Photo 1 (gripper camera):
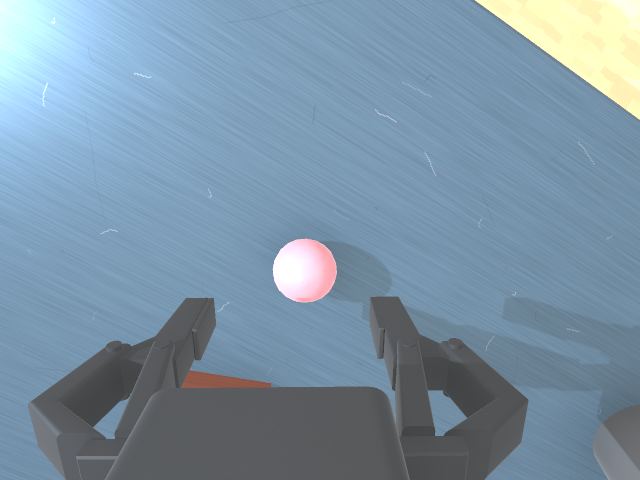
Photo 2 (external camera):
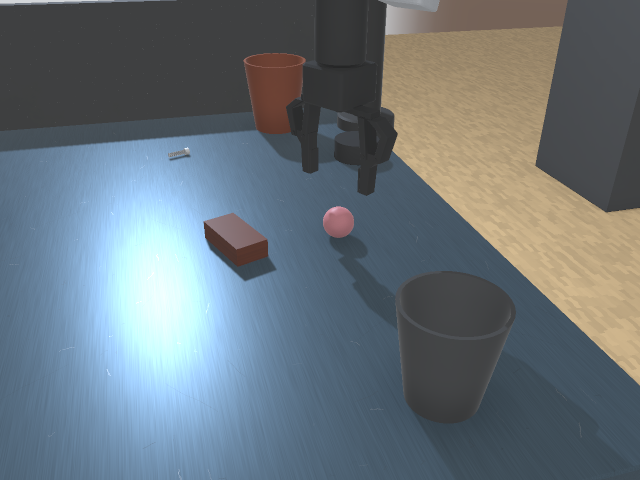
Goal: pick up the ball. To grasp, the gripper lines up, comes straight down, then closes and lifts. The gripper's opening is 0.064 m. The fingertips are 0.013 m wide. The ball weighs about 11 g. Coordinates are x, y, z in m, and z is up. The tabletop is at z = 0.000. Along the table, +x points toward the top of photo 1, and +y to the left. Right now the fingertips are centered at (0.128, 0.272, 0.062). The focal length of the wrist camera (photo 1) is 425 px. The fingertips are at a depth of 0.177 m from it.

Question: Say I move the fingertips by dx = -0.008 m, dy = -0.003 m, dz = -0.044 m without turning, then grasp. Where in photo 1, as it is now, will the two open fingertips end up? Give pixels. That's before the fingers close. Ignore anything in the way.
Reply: (241, 284) and (365, 283)

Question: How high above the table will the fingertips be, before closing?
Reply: 0.018 m

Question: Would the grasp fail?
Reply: No

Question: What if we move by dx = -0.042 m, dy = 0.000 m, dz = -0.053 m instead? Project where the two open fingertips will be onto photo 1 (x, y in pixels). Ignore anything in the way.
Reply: (242, 334) and (355, 333)

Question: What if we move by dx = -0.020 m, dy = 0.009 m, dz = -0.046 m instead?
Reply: (221, 305) and (341, 304)

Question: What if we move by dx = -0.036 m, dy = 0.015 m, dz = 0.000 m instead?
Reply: (187, 385) and (333, 384)

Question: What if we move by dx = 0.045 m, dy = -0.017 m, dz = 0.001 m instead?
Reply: (249, 206) and (417, 205)

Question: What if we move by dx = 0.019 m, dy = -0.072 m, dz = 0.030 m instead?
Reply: (406, 301) and (596, 299)

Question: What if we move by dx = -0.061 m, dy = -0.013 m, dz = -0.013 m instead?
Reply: (258, 411) and (388, 410)
